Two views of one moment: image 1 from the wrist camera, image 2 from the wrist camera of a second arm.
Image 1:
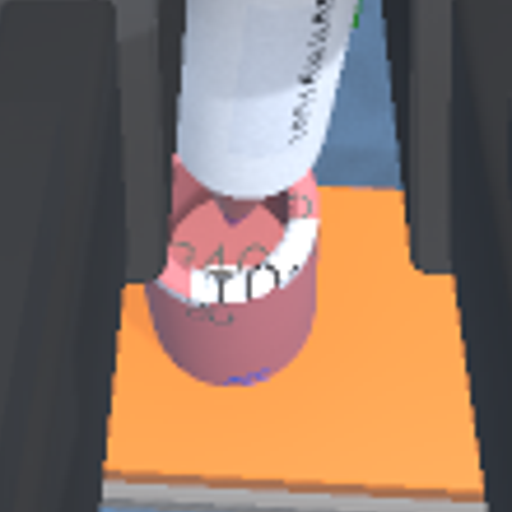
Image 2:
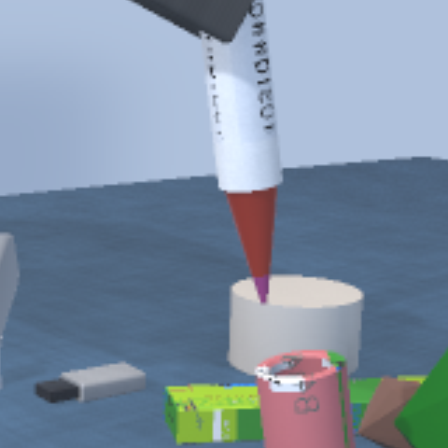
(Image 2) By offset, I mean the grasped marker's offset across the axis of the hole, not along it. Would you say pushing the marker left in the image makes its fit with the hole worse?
Yes
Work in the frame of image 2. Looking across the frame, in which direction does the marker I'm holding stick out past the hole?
To the left.
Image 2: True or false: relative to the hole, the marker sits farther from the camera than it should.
False
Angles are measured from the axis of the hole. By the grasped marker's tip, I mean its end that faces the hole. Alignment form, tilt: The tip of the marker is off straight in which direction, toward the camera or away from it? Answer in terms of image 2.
The tip is off straight by 4° away from the camera.
